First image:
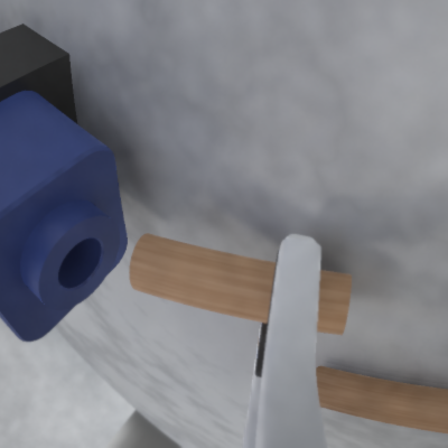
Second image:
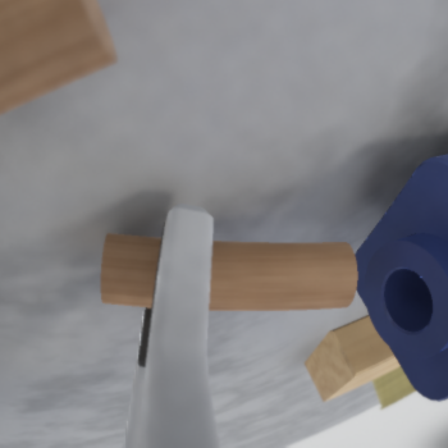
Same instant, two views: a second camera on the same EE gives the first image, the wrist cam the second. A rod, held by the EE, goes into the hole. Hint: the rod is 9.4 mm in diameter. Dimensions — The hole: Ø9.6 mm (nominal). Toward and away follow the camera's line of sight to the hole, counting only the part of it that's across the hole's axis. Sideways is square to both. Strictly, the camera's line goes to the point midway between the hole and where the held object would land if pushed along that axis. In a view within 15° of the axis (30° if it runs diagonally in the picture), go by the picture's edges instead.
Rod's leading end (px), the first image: (142, 261)
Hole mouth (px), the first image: (81, 264)
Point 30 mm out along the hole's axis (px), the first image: (245, 381)
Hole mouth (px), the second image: (405, 301)
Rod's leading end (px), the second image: (344, 274)
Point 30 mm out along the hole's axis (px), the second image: (203, 367)
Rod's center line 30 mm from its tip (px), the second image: (118, 269)
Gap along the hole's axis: 7 mm
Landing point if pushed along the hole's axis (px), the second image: (381, 263)
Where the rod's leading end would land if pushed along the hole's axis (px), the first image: (111, 238)

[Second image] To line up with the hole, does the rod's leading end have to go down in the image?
Yes

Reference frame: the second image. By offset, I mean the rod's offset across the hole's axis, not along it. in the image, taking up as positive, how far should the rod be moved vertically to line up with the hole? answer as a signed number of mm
-7 mm

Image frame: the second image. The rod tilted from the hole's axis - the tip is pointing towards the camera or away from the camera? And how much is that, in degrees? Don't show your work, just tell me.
Towards, 12.9 deg

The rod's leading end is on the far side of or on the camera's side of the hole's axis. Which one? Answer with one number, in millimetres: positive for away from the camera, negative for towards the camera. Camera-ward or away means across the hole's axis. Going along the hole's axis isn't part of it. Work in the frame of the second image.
2
